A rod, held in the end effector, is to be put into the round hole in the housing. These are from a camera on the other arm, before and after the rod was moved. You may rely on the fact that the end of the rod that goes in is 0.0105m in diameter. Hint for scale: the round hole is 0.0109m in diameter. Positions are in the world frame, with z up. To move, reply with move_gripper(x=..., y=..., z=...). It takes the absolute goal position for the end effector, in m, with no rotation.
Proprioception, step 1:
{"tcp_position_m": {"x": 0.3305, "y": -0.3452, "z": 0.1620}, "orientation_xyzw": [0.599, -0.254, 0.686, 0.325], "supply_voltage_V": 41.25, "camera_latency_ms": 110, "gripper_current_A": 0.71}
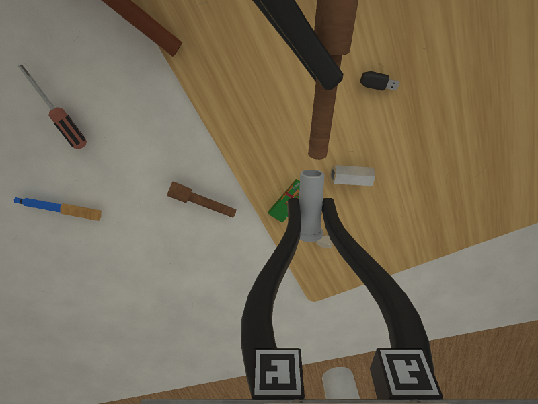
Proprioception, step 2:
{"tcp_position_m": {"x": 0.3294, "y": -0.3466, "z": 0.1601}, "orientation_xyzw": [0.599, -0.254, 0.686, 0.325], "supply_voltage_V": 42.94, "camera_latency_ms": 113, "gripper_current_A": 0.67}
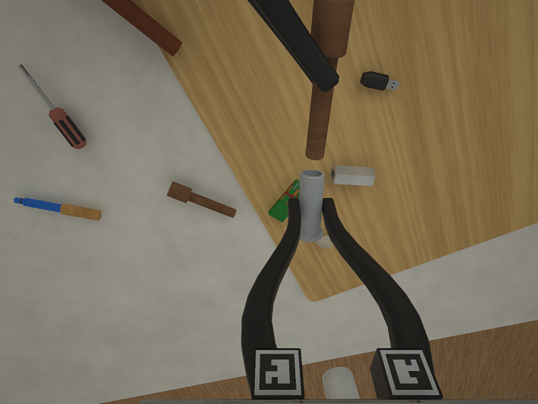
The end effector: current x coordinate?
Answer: 0.3294
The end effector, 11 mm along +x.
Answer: move_gripper(x=0.3404, y=-0.3466, z=0.1601)
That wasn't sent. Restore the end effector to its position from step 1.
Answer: move_gripper(x=0.3305, y=-0.3452, z=0.1620)
